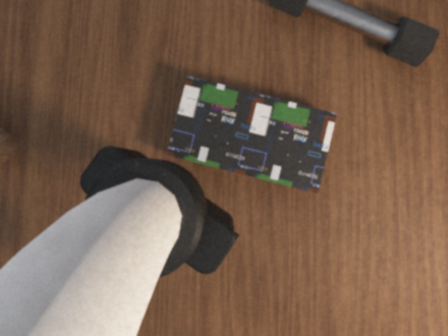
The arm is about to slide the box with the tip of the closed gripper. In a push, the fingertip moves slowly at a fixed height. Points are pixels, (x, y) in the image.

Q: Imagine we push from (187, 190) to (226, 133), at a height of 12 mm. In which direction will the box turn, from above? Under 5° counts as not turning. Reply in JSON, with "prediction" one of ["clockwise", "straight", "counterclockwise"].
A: {"prediction": "clockwise"}
